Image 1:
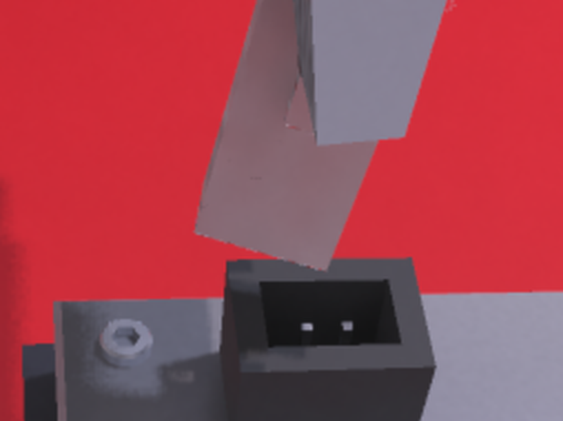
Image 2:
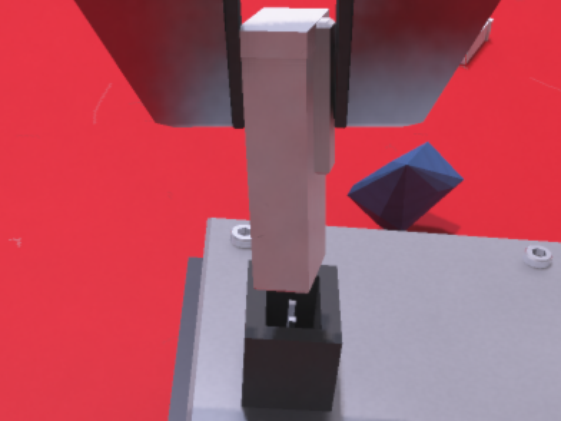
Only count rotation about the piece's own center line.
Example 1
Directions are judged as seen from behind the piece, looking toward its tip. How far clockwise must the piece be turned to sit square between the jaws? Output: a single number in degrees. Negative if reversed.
-12.1
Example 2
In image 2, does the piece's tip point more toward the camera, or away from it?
away
